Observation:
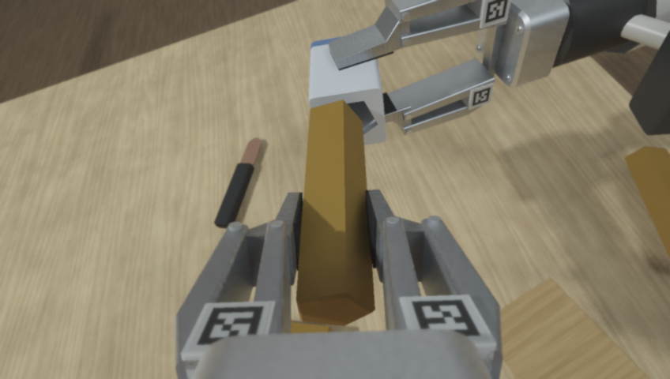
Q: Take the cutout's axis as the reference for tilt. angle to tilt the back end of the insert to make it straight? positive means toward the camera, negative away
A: -3°
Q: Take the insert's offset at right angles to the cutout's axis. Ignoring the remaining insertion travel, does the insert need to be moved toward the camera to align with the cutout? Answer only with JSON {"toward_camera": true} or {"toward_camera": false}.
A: {"toward_camera": false}
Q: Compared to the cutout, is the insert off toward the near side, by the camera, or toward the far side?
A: Toward the near side, 4 mm.
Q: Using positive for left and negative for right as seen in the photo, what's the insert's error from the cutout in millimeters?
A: +9 mm
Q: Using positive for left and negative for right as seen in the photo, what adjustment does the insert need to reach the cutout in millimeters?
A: -9 mm
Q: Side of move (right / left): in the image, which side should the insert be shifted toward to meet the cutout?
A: Right
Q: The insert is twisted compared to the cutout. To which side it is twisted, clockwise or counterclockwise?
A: Counterclockwise
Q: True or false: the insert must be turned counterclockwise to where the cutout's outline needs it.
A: False
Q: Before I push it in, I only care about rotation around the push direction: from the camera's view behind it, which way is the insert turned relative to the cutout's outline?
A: Counterclockwise
